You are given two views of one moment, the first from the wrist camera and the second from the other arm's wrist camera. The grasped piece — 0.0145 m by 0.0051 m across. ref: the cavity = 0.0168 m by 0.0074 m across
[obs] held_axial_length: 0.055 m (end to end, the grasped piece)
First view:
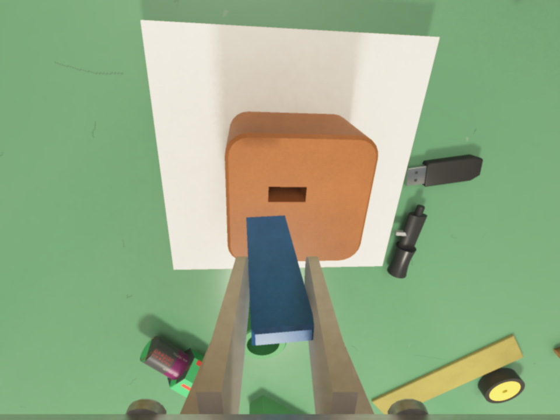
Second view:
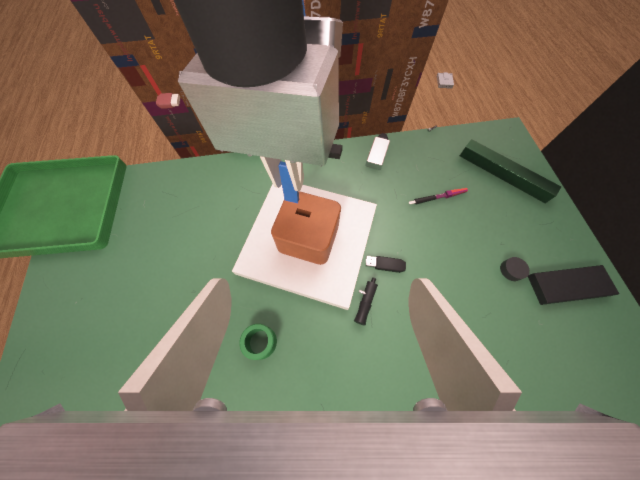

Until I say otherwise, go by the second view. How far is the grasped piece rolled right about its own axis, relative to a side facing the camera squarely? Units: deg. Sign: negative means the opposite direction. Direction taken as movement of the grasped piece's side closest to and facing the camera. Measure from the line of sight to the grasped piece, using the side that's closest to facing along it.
-23

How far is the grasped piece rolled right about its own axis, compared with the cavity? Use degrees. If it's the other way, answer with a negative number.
3

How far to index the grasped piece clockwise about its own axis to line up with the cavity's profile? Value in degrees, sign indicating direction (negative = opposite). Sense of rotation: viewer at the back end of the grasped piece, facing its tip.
3

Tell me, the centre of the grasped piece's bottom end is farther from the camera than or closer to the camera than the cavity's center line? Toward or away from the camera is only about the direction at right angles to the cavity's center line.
Farther

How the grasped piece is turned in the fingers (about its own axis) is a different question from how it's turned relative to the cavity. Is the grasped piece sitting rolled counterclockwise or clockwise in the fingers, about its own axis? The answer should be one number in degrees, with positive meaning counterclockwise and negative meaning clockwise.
0

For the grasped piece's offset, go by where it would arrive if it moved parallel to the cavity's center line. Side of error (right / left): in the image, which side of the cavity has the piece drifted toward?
Left
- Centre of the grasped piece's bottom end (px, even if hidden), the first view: (265, 221)
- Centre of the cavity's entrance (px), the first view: (287, 194)
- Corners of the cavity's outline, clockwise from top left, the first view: (268, 186), (306, 187), (305, 202), (268, 202)
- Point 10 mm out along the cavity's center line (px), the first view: (290, 204)
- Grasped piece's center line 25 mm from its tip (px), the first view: (271, 259)
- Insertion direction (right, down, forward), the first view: [-0.09, -0.47, 0.88]
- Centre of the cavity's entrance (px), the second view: (303, 212)
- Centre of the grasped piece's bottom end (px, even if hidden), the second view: (291, 200)
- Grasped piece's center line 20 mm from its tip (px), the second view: (290, 188)
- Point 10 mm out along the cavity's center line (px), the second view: (302, 208)
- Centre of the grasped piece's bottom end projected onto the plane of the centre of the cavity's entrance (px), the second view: (293, 211)
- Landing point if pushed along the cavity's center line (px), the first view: (262, 196)

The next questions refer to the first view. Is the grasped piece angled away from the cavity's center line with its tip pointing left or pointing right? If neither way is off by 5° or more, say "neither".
neither
